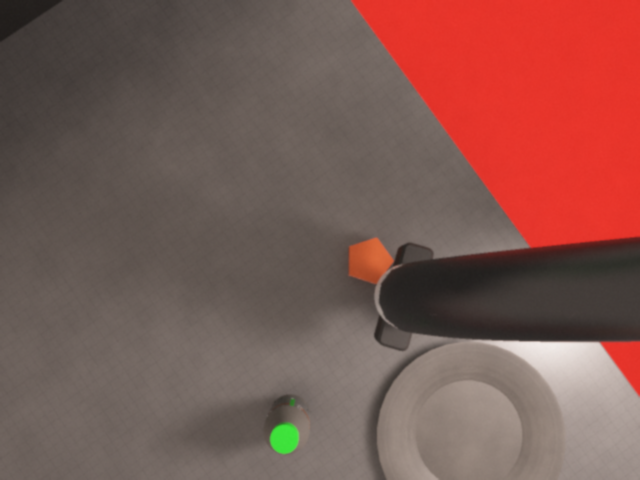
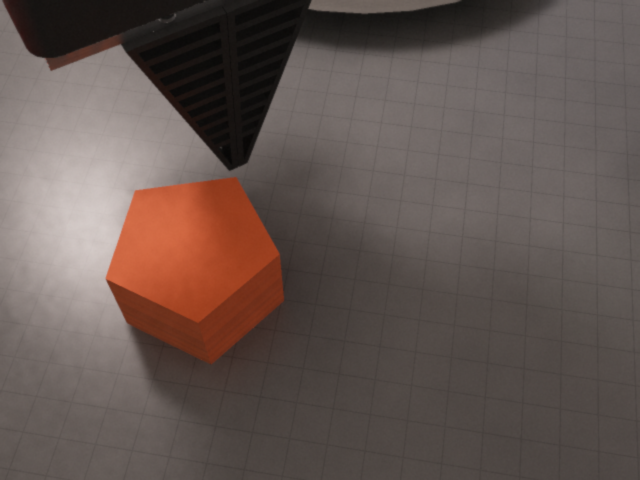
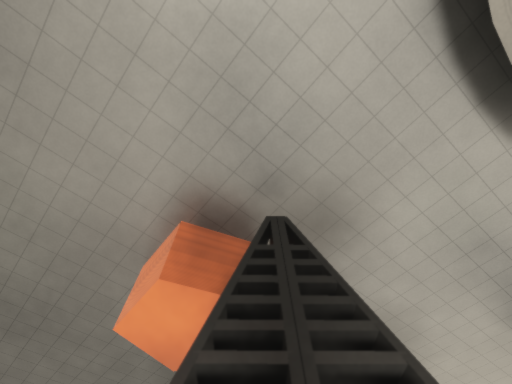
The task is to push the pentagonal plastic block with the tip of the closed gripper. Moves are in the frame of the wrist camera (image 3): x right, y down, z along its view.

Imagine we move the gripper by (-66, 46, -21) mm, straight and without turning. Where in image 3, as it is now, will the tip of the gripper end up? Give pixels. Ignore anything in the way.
(68, 380)

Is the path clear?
No.

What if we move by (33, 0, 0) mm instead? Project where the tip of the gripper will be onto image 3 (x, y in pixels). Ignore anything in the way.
(360, 224)

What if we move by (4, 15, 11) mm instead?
(282, 257)
